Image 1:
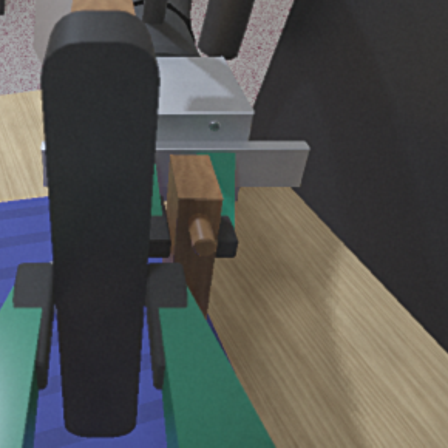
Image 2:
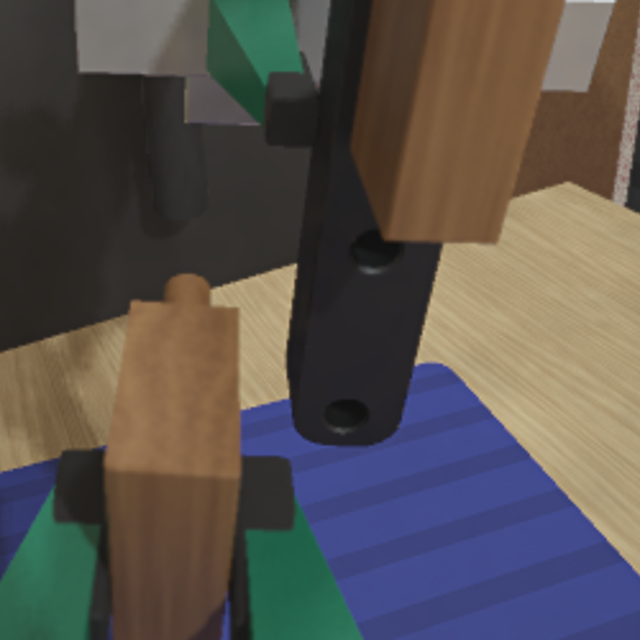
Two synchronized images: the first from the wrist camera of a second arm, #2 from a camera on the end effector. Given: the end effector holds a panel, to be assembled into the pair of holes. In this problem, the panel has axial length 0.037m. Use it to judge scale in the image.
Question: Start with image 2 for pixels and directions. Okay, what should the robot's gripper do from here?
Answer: Tilt the panel's tail end 3° to the right and 4° toward the viewer, pivoting on its leading end. Move the panel 31 mm to the right and 6 mm away from the viewer. Then push it straight in.
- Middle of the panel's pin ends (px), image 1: (199, 294)
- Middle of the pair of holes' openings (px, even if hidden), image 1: (101, 326)
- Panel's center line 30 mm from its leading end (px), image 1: (186, 227)
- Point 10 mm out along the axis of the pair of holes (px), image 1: (101, 295)
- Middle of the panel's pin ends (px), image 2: (184, 375)
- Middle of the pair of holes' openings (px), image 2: (360, 339)
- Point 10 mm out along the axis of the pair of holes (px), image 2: (371, 381)
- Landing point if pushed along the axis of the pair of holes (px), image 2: (185, 332)
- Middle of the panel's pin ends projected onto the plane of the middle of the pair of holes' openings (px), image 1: (206, 325)
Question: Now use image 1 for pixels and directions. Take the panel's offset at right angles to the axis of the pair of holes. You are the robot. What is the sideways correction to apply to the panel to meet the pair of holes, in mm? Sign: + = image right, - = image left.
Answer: -31 mm
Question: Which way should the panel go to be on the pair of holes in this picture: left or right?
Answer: left
